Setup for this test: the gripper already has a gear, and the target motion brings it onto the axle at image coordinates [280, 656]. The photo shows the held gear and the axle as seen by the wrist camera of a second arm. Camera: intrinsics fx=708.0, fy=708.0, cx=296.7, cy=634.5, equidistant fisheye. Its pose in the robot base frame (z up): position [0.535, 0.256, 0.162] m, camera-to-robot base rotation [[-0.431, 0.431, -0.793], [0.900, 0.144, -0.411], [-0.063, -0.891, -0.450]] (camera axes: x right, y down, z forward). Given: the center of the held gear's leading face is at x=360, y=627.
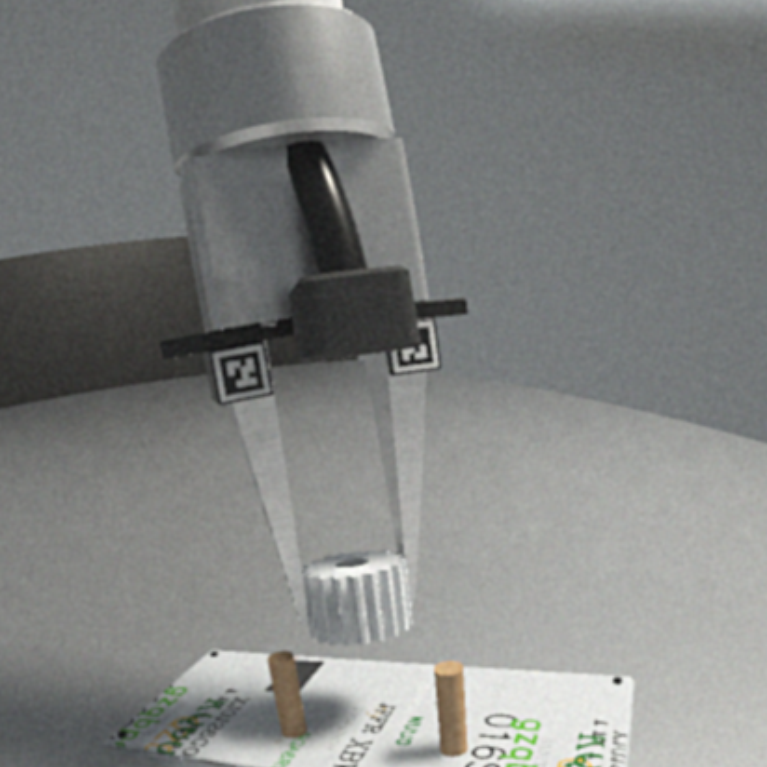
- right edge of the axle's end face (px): x=293, y=654
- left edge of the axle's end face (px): x=266, y=659
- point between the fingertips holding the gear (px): x=358, y=614
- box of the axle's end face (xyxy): [266, 650, 293, 663]
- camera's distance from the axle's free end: 25.2 cm
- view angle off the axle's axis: 65°
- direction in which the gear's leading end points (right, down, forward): [0.15, 0.93, 0.32]
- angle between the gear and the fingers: 5°
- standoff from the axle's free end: 4.0 mm
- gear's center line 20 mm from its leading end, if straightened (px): x=353, y=575
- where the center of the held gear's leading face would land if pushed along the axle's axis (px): x=362, y=637
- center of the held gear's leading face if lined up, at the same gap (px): x=278, y=647
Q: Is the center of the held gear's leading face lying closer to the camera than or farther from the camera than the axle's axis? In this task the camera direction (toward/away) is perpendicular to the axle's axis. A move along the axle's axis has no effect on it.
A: farther
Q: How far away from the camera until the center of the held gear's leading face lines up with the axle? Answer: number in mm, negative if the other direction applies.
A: -5.3
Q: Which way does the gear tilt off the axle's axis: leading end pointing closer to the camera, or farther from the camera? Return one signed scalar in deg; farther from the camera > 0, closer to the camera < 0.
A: -5
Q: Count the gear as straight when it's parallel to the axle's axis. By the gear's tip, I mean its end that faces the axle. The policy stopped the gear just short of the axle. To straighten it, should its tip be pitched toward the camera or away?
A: Its tip should be pitched away from the camera.
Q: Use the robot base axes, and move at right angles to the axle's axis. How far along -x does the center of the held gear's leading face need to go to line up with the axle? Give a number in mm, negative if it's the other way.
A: -18.9
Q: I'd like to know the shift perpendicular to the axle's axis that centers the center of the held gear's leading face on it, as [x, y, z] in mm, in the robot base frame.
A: [18.9, -24.0, -2.6]
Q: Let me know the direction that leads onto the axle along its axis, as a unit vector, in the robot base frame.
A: [0.00, 0.11, -0.99]
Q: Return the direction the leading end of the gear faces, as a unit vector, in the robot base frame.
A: [0.08, 0.14, -0.99]
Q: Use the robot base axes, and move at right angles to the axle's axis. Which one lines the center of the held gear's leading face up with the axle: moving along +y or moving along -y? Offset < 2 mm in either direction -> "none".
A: -y
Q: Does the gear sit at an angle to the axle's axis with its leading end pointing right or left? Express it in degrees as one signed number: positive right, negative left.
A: -1
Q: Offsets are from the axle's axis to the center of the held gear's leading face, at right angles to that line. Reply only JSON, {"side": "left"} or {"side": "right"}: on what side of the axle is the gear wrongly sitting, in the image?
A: {"side": "right"}
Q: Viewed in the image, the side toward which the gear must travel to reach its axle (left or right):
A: Left
